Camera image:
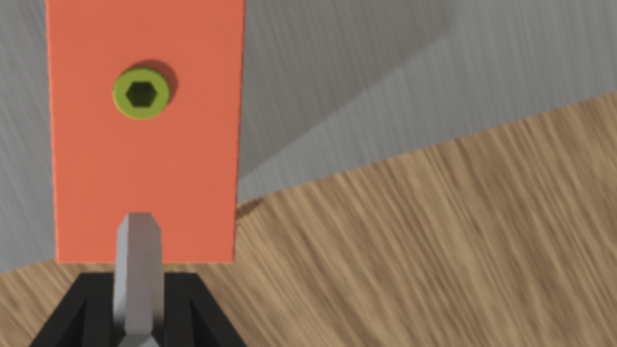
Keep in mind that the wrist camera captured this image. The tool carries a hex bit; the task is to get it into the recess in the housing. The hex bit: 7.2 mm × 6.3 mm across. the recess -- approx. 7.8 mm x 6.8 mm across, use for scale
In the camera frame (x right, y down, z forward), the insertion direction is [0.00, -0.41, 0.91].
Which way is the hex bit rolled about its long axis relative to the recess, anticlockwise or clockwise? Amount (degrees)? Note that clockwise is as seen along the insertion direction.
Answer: 0°
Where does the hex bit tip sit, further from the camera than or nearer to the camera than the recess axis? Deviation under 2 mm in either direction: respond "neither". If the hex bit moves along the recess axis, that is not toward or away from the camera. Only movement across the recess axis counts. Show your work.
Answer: Tip at [139, 228], recess at [141, 94]
Gap along the axis ≈ 68.9 mm
Pushed straight in, it lands at [140, 66]
Its miss has a component of 28.1 px nearer to the camera
Scale that way ≈ 3.97 px/mm
Offset = 28.1 / 3.97 = 7.1 mm
Answer: nearer
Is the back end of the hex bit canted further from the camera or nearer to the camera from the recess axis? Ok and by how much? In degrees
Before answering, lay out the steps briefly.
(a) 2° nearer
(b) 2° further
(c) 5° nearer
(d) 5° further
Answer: Tip at [139, 228]
30 mm back along its center line: [138, 327]
If it were straight, that would be at [139, 344]
The difference has a component of 16.3 px nearer to the camera
At about 5.87 px/mm, that's 16.3 / 5.87 = 2.8 mm
Its back end leans asin(2.8 / 30) = 5° that way, so its tip points further from the camera
Answer: c
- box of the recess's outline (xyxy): [125, 81, 157, 107]
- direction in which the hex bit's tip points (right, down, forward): [0.00, -0.32, 0.95]
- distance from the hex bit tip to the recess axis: 7.1 mm
